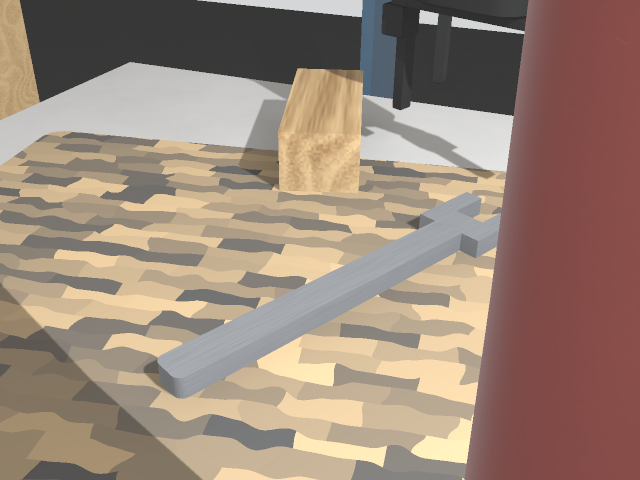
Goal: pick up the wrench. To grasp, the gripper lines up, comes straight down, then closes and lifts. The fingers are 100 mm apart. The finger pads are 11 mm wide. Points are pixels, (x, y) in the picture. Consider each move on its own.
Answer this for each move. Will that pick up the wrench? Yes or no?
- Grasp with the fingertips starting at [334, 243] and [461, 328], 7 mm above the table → Yes
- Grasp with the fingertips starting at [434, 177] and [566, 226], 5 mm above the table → No
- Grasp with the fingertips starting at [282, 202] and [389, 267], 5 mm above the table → No
